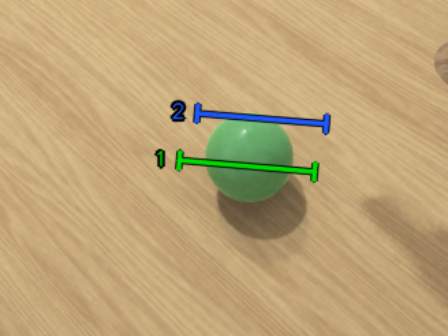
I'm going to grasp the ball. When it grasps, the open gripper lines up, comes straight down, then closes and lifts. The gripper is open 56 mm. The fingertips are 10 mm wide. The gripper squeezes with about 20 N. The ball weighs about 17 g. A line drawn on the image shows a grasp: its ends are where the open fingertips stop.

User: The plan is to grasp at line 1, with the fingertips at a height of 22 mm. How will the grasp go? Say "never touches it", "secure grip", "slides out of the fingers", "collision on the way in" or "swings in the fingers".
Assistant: secure grip
